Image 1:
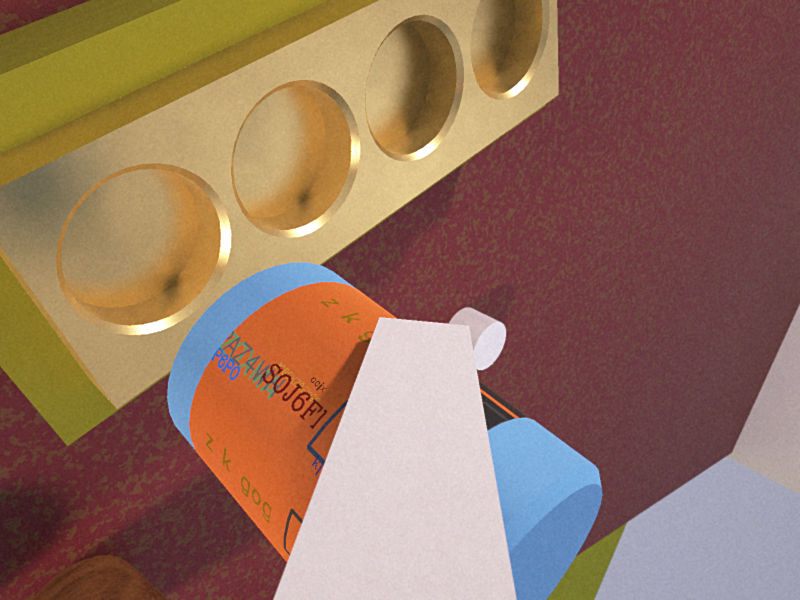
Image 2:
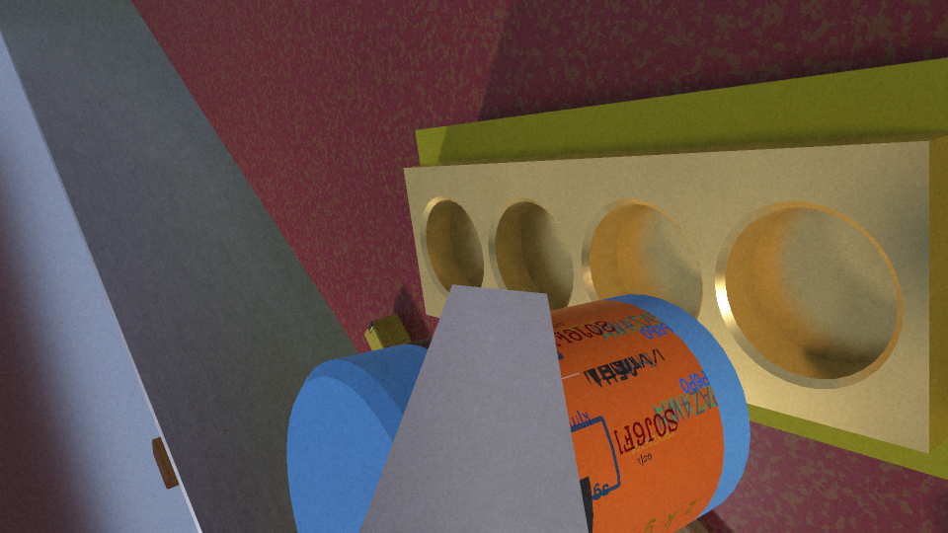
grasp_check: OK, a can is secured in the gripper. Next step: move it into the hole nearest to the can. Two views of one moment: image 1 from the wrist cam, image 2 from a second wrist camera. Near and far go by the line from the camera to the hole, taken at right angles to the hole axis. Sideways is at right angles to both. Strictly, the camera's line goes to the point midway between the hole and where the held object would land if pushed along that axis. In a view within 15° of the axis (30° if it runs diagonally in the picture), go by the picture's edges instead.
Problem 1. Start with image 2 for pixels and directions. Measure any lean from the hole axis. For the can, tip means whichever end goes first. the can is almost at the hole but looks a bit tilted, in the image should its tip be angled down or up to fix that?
its tip should be angled up.

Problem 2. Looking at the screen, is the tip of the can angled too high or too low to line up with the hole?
Too low

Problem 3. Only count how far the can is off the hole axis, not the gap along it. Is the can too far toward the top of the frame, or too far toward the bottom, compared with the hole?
Too far toward the bottom

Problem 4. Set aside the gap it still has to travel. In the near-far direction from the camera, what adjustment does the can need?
Move it farther from the camera.

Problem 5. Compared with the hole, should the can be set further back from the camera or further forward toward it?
Further back

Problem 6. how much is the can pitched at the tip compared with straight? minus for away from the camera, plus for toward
-6°
